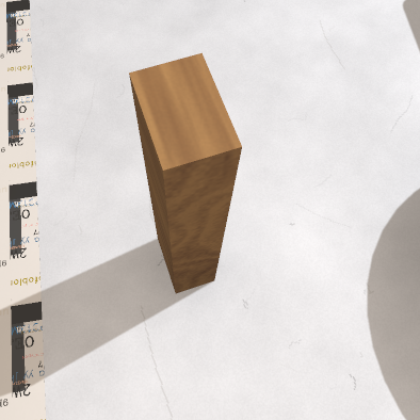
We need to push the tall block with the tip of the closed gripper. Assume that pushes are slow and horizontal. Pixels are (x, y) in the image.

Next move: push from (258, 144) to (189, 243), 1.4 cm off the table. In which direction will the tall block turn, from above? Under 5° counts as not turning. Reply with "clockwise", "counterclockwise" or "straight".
counterclockwise
